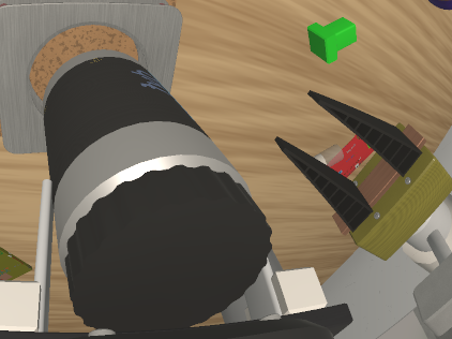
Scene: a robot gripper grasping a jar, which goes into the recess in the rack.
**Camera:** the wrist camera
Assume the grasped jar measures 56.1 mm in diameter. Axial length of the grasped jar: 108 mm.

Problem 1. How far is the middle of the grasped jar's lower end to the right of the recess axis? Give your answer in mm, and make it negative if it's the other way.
+0.9

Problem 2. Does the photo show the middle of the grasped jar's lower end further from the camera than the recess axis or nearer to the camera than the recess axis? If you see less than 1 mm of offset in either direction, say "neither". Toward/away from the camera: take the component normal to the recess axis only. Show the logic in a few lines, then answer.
Leading end at (100, 104), recess at (90, 82)
Gap along the axis ≈ 12.3 mm
Pushed straight in, it lands at (95, 92)
Its miss has a component of 10.6 px further from the camera
Scale that way ≈ 1.7 px/mm
Offset = 10.6 / 1.7 = 6.2 mm
So: Further

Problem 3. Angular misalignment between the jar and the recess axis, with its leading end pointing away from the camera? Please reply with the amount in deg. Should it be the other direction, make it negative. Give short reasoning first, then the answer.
If it were straight, the jar would be seen about 32° from end-on
It's seen about 26° from end-on
Its rear end leans 32 - 26 = 6° nearer to the camera, so its leading end points further from the camera
So: +6

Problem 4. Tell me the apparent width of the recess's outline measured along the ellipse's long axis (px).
120

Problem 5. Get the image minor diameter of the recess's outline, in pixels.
105
